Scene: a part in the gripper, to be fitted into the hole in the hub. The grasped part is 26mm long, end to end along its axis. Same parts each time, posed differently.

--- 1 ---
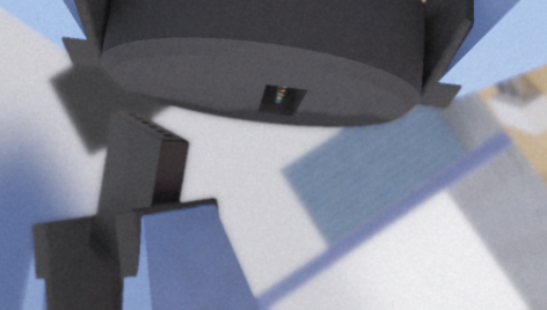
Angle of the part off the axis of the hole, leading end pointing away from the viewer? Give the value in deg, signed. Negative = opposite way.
-21

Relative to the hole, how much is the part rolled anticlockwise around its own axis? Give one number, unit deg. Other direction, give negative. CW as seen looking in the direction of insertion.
-33

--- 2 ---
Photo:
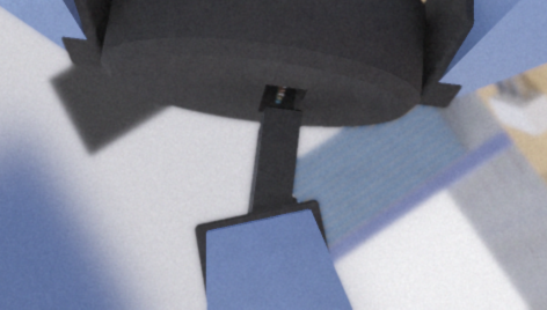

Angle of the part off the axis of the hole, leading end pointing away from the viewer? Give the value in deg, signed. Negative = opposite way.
0

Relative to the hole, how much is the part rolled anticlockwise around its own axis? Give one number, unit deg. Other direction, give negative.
0

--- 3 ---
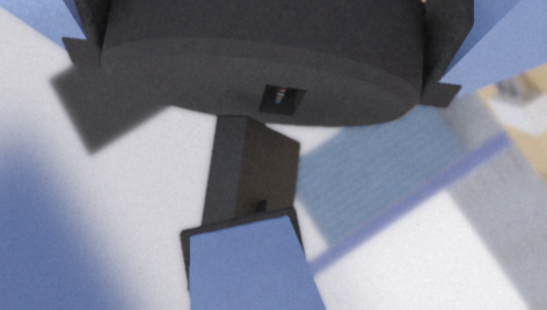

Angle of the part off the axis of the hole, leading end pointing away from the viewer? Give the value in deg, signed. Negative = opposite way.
0

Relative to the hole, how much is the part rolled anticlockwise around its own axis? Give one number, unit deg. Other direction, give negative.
+30

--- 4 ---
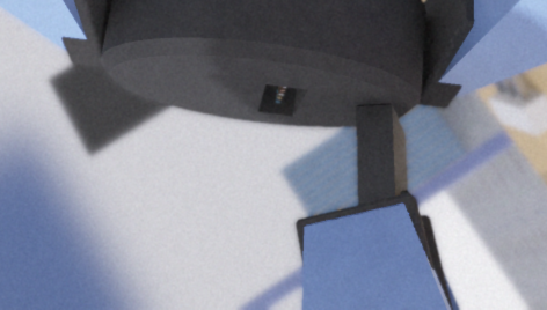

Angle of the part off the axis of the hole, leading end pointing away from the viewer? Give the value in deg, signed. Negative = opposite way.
+2

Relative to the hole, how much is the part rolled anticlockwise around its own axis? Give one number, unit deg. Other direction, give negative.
+20

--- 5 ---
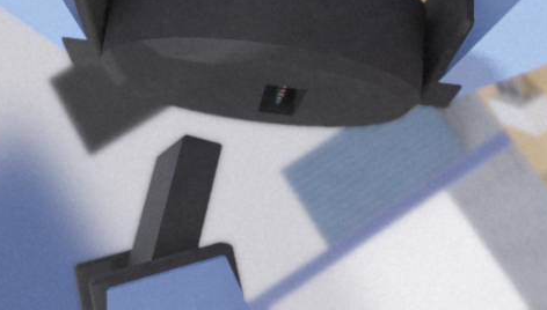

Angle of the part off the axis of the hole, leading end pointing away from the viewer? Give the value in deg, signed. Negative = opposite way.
+4

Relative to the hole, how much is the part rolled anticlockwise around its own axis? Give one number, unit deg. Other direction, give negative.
-14

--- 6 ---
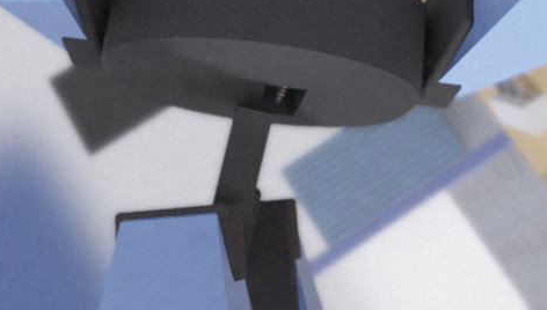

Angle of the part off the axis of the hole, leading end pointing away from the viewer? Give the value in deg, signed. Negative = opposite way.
-10

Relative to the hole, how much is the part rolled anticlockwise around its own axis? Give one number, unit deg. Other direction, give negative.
-1
